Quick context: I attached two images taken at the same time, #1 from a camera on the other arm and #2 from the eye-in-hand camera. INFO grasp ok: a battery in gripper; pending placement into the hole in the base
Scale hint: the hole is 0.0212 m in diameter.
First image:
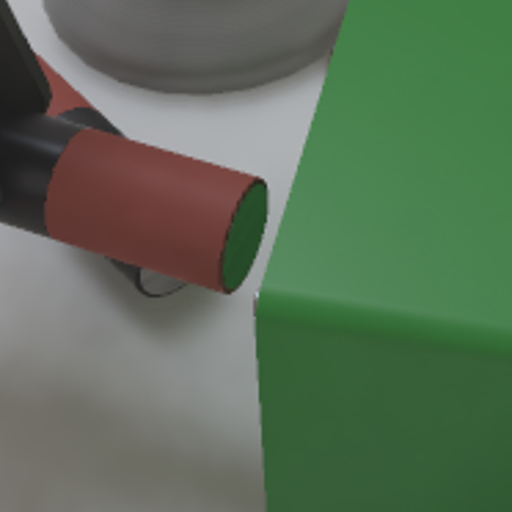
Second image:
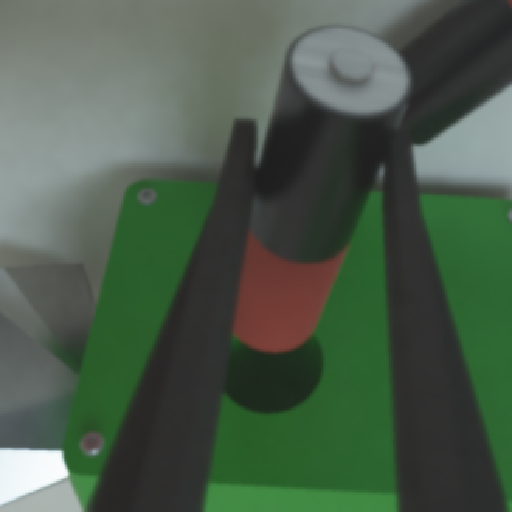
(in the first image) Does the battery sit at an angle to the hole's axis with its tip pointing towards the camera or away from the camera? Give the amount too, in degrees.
Towards, 7°

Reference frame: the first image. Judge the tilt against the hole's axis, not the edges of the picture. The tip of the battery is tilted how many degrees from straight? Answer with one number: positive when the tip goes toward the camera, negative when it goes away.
+7°

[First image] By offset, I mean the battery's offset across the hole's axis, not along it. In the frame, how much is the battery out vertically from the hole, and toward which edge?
3 mm, toward the bottom edge

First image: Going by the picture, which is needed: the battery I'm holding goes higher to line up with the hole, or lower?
higher

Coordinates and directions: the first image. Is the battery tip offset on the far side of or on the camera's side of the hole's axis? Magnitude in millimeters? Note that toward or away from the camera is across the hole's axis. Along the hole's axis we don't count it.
Far side, 4 mm

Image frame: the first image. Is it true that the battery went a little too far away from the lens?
Yes

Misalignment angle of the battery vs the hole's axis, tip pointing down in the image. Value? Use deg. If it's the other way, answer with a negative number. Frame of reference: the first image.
8

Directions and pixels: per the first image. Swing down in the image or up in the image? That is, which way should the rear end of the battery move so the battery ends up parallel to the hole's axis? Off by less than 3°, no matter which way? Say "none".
Down

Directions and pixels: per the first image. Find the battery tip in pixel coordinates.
(246, 236)

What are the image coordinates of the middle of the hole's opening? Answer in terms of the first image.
(318, 224)

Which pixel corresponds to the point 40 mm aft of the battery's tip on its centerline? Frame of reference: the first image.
(16, 166)

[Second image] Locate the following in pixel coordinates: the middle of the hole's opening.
(269, 361)

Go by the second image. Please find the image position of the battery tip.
(270, 308)

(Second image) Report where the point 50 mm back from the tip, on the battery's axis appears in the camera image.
(327, 138)

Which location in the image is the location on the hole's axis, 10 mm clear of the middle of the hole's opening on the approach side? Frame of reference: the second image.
(269, 335)

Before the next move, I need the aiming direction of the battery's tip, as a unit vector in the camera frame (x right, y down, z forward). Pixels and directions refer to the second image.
[-0.20, 0.68, 0.71]

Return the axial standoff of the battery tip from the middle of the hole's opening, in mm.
11 mm

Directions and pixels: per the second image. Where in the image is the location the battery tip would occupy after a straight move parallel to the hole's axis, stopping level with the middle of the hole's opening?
(270, 338)

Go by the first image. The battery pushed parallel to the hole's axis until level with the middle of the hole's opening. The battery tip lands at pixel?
(318, 247)

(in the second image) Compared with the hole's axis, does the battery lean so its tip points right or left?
Left

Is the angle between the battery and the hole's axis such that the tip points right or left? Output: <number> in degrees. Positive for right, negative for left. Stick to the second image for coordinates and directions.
-10
